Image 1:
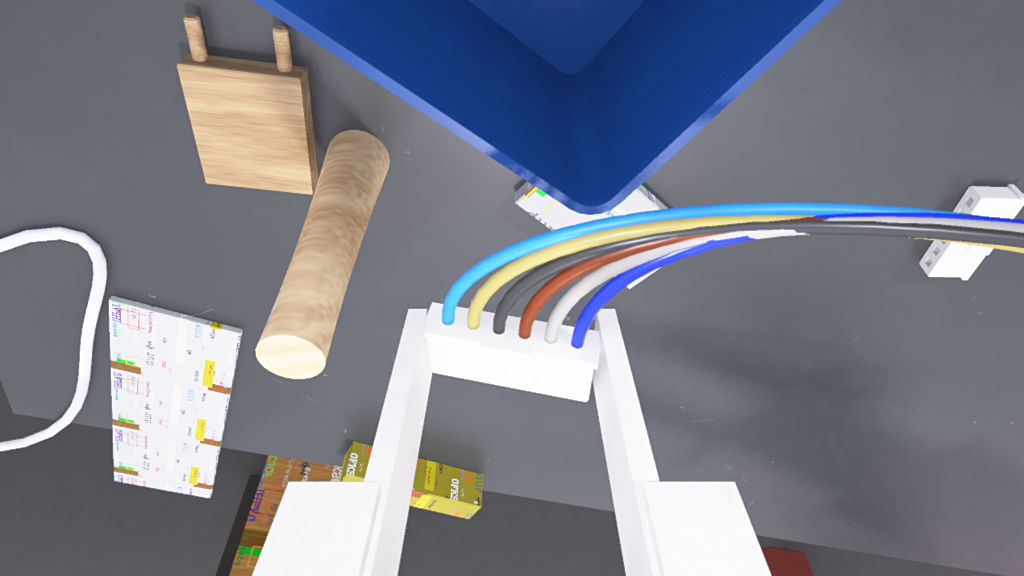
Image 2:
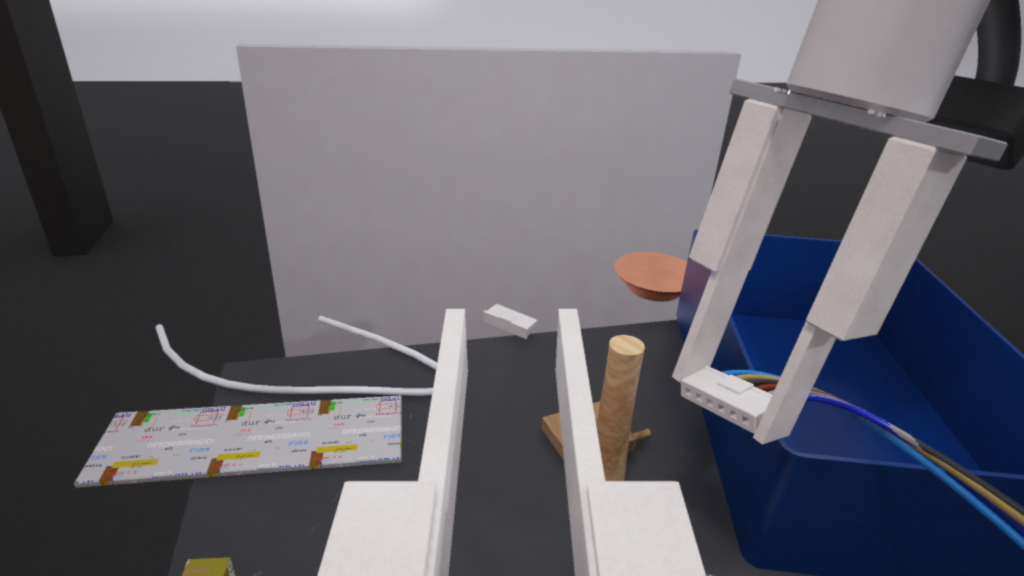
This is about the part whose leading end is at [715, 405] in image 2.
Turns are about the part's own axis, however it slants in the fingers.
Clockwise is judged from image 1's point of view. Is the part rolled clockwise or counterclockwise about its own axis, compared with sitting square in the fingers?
Clockwise
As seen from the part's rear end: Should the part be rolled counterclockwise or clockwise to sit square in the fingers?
Counterclockwise
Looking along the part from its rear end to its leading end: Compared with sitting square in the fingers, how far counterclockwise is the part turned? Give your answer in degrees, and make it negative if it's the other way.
-13
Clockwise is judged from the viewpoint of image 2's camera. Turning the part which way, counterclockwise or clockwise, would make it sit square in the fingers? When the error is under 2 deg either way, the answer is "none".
Clockwise
